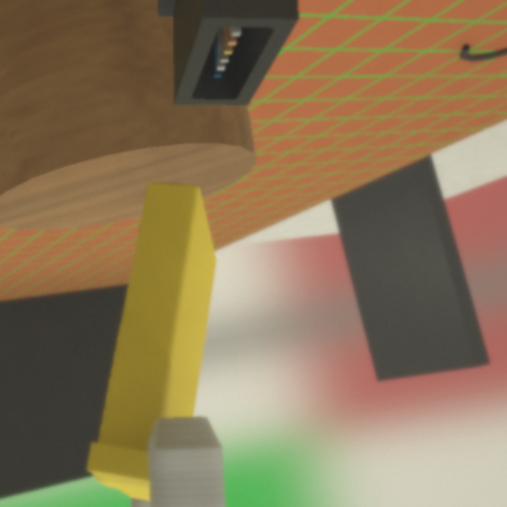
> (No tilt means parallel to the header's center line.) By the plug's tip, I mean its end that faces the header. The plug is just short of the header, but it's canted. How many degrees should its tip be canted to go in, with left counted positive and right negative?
+9°
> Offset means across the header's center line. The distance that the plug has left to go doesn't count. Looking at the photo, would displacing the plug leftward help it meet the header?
No
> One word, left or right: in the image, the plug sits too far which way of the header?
left
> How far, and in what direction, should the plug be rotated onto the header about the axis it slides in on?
15 degrees clockwise
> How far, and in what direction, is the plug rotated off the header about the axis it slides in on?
15 degrees counterclockwise
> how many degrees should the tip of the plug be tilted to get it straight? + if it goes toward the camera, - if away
+12°
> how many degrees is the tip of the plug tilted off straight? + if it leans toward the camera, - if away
-12°
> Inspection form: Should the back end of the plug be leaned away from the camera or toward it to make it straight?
The back end should be leaned 12° away from the camera.
